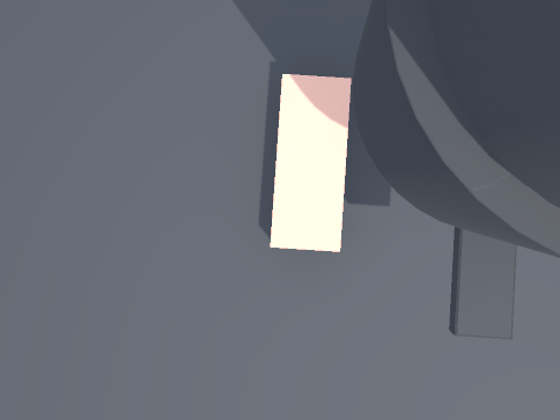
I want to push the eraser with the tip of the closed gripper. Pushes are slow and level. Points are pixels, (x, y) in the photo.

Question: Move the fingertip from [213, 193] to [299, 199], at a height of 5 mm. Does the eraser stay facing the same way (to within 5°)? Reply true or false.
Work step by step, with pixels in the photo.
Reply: In the photo, it goes mostly right.
The center of mass is at [311, 162].
The push's line passes below the center of mass.
Pushing right, below the center of mass, turns it counterclockwise.
Answer: false
